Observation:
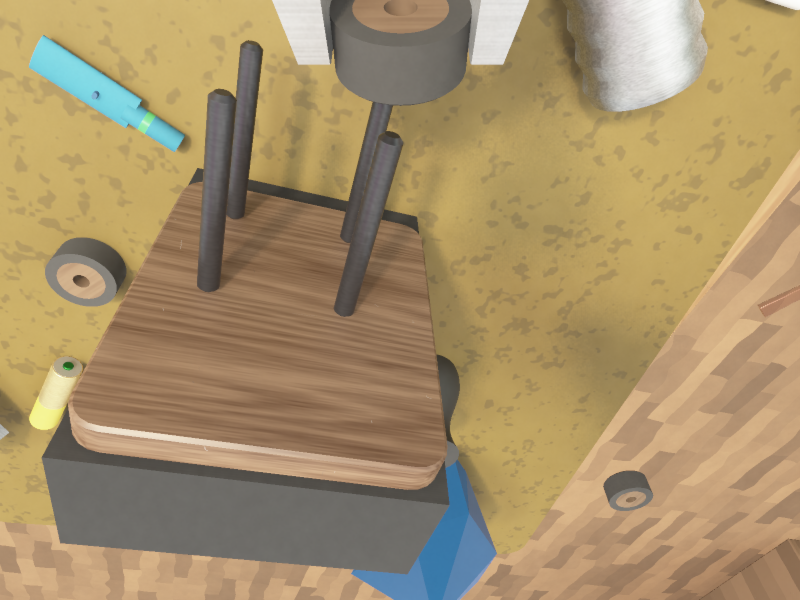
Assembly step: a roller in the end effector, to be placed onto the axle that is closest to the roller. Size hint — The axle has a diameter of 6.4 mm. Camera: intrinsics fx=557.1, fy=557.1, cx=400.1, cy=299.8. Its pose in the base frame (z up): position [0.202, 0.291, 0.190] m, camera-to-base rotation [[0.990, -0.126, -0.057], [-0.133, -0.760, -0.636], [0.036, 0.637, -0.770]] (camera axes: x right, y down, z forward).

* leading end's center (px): (400, 67)
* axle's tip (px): (392, 134)
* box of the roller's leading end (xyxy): [335, 33, 465, 107]
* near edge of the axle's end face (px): (391, 137)
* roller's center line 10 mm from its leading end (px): (400, 24)
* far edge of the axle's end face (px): (393, 131)
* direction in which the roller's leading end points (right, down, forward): [0.00, 0.58, 0.82]
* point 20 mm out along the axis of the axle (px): (415, 49)
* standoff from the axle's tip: 15 mm
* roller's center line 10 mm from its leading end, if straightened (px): (413, 21)
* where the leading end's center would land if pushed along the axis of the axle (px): (384, 130)
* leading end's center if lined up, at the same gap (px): (409, 72)

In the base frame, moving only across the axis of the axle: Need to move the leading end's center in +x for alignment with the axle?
yes

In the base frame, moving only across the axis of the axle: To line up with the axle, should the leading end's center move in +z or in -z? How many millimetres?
+z, 1 mm

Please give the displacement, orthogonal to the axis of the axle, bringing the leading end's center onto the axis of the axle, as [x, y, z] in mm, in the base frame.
[1.9, -0.8, 1.4]

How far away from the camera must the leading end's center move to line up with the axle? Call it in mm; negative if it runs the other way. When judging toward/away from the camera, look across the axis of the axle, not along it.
-1

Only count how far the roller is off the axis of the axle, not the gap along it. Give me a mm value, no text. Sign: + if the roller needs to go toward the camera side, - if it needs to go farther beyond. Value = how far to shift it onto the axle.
1

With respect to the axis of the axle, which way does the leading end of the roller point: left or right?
right

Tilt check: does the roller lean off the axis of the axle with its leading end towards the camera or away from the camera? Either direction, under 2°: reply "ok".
away

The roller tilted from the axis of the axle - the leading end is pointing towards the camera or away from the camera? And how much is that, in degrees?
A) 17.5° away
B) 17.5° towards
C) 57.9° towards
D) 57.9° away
A

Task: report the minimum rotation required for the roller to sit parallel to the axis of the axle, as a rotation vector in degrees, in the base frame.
[-14, 6, -16]

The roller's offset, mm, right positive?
-2 mm
